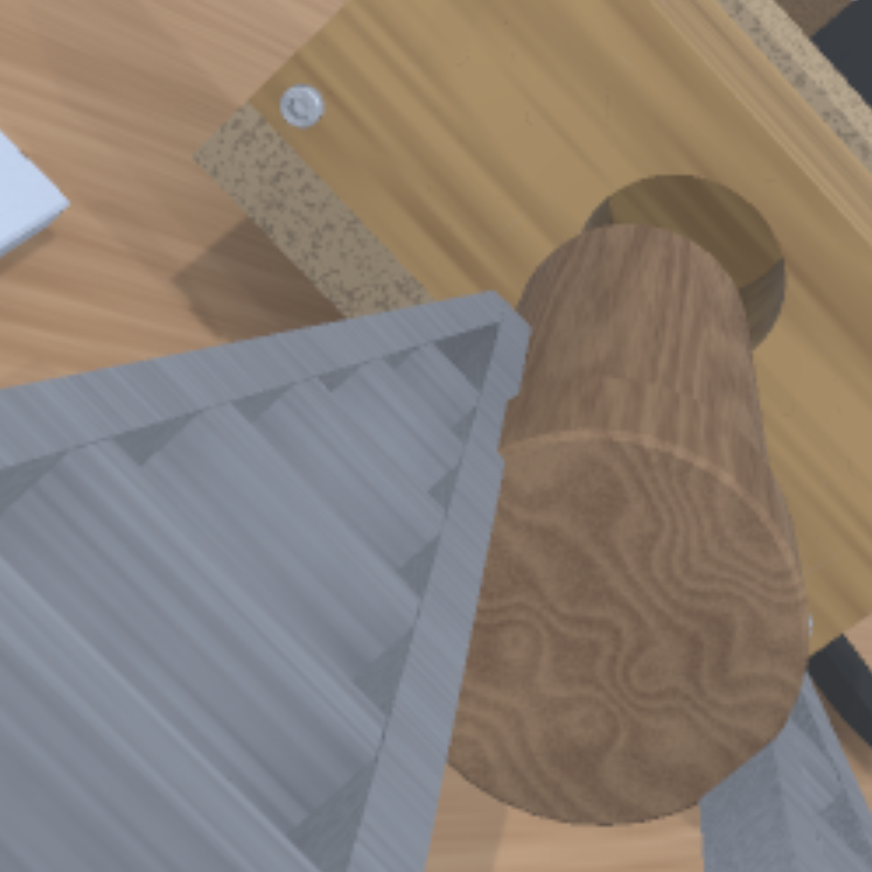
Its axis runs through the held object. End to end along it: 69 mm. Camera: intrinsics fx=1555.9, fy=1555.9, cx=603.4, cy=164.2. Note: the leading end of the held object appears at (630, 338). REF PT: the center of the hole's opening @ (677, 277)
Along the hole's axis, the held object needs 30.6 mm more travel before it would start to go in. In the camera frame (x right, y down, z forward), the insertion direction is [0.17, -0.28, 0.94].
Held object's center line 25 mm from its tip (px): (621, 413)
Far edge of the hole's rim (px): (644, 368)
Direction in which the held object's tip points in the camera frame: [0.05, -0.17, 0.98]
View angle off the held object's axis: 16°
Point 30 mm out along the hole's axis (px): (644, 373)
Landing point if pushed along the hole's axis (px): (666, 245)
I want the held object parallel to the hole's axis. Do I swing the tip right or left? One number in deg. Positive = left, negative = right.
-4
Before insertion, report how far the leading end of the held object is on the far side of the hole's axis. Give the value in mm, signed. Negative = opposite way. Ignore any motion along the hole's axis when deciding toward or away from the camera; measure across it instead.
-3.5
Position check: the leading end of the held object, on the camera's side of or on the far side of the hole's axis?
Camera's side
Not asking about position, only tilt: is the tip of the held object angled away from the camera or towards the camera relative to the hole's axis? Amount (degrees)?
9° away
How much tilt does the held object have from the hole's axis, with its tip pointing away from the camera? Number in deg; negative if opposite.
9
